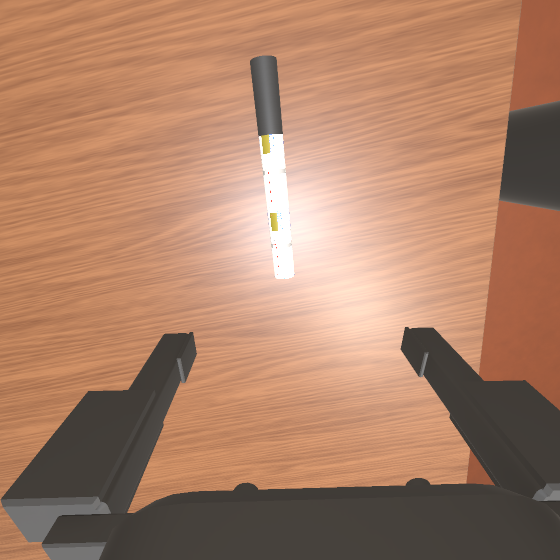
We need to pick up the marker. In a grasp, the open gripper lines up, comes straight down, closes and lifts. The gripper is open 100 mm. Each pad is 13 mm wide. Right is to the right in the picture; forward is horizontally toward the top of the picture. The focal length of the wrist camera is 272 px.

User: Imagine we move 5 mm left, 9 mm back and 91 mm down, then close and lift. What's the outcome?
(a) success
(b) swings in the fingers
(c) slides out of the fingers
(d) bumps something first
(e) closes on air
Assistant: c
